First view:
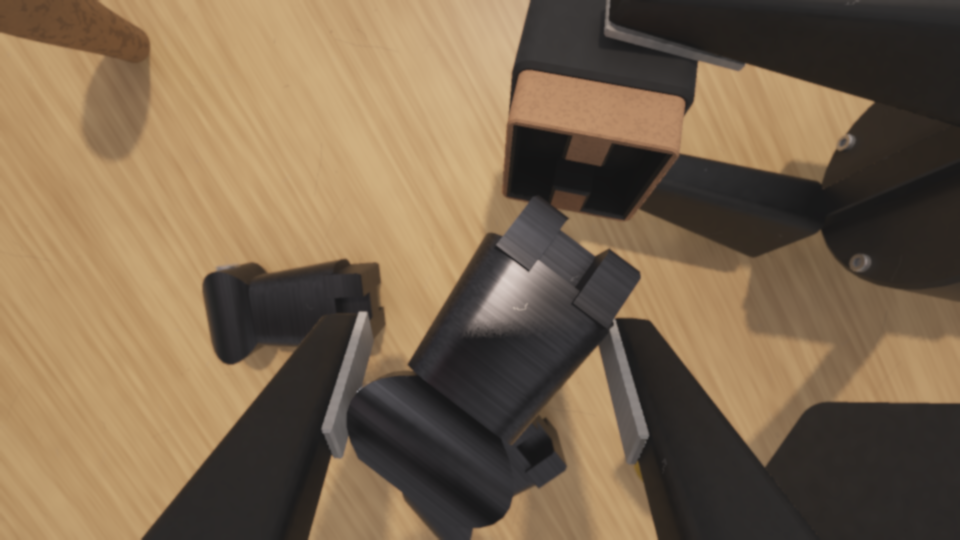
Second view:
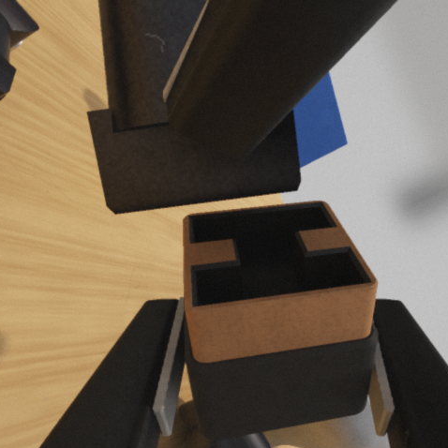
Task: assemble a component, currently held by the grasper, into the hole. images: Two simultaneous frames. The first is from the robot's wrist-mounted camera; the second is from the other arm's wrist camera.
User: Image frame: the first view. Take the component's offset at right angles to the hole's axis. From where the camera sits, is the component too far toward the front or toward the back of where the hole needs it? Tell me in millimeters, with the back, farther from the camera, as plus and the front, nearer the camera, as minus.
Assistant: +8.7 mm
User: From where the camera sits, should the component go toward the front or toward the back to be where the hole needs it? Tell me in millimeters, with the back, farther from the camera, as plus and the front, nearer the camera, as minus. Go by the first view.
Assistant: -8.7 mm
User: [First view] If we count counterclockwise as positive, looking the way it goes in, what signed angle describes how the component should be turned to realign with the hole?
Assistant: 9°
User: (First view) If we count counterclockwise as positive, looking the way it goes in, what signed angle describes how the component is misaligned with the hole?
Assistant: -9°
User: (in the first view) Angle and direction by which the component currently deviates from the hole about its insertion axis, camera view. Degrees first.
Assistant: 9° clockwise
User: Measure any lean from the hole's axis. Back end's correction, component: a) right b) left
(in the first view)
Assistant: a
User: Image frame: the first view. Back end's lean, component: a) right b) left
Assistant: b
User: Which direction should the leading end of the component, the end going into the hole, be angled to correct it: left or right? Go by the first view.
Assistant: left
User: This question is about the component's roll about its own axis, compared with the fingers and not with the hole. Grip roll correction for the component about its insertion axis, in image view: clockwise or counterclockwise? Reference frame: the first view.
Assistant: counterclockwise
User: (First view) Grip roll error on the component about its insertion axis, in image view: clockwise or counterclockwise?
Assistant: clockwise
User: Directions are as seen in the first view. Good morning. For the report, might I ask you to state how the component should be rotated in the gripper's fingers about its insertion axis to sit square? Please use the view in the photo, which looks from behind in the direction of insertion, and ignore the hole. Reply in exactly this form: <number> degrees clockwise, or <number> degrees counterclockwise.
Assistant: 8 degrees counterclockwise
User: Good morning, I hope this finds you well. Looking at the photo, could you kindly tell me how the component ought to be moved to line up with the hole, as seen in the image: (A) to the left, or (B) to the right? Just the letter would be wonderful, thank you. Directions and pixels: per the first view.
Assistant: A
